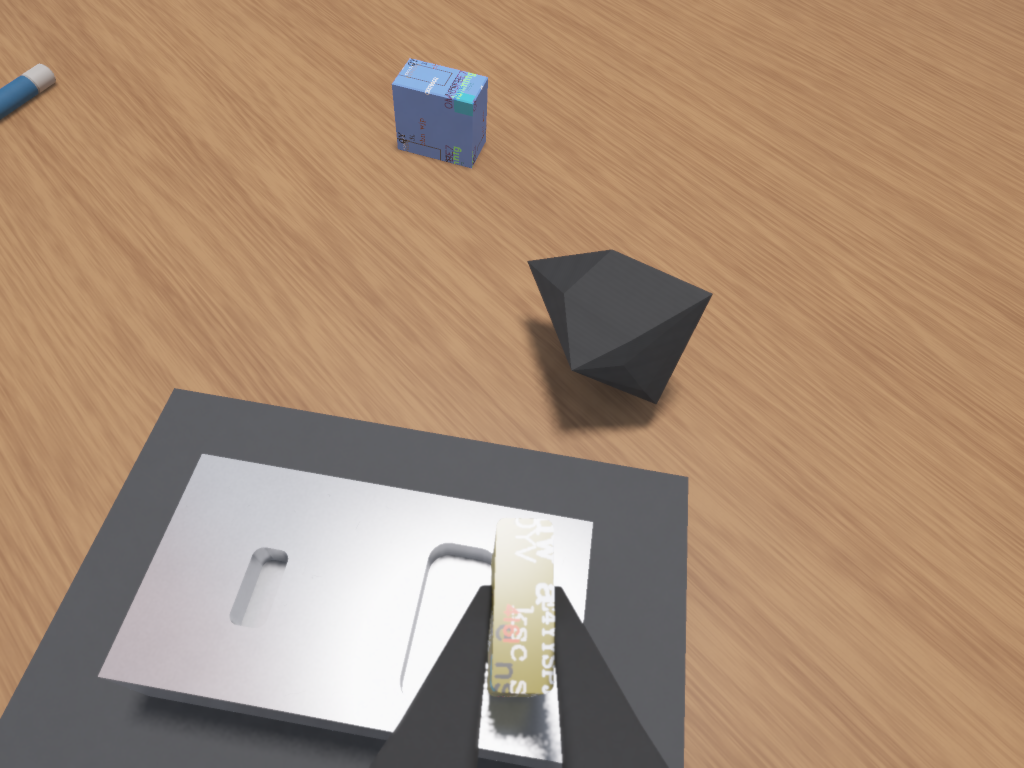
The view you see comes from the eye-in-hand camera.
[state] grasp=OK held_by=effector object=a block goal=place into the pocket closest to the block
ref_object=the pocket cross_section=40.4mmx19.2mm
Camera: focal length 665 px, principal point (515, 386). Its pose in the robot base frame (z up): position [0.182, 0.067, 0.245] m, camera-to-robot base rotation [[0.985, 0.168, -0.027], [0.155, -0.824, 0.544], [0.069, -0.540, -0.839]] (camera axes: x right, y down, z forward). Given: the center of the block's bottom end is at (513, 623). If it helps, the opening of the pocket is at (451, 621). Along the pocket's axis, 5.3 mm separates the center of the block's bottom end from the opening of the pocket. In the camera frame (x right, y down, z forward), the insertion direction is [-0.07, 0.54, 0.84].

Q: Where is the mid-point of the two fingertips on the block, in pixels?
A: (521, 593)

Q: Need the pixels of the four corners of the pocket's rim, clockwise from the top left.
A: (432, 539), (501, 551), (473, 714), (394, 700)

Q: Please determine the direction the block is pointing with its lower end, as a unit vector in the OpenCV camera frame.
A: [-0.06, 0.44, 0.90]

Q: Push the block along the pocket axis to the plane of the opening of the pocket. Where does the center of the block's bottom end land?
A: (511, 628)

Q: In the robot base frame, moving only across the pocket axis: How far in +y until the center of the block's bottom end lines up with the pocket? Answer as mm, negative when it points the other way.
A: -0.9

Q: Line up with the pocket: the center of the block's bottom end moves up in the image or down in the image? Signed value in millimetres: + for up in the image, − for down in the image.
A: 1.5

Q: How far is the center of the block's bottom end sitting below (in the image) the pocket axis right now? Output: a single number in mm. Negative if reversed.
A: 1.5

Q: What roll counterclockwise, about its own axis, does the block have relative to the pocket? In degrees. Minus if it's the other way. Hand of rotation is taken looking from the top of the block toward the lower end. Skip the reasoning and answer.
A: 8

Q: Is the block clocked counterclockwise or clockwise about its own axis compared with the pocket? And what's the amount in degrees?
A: counterclockwise, 8°

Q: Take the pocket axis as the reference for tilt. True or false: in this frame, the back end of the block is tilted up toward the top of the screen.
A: False

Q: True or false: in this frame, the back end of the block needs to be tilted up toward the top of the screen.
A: True

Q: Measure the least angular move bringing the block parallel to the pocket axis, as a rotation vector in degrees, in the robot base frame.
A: [-7, -1, 0]

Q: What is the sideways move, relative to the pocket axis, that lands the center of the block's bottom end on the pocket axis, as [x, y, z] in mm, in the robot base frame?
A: [-15.4, -0.9, 0.0]
